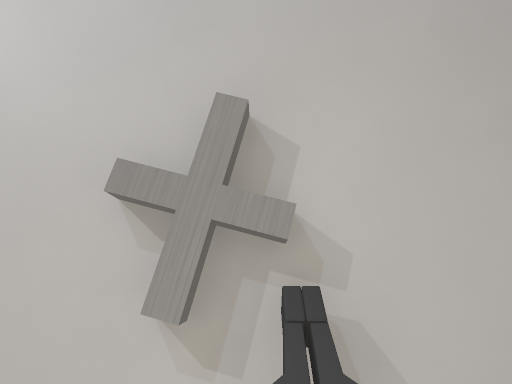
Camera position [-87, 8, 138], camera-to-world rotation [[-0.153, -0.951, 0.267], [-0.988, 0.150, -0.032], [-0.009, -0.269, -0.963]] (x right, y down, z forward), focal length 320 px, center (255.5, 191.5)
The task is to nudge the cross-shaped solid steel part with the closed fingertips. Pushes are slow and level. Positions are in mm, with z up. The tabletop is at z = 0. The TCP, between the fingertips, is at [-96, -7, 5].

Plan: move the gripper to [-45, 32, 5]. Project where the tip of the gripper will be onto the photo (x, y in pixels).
[189, 190]

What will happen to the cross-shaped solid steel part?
It slides along with almost no turn.

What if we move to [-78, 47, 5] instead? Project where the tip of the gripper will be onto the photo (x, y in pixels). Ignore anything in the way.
[159, 273]
